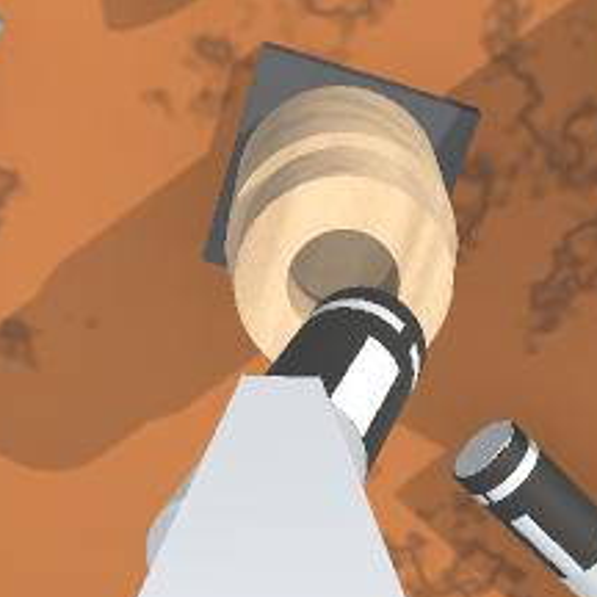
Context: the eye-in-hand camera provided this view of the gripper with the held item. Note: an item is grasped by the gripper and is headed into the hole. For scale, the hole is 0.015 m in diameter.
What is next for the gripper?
Tilt the item's tail end 15.8° right, pivoting on its tip. Move the item 2.2 mm left and 1.7 mm away from the camera. Then slide it straight in.
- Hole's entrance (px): (343, 284)
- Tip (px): (365, 344)
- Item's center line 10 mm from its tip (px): (343, 379)
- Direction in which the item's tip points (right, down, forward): [0.30, -0.48, 0.82]
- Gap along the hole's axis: 26.6 mm
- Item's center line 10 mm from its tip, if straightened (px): (368, 378)
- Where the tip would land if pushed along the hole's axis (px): (358, 270)
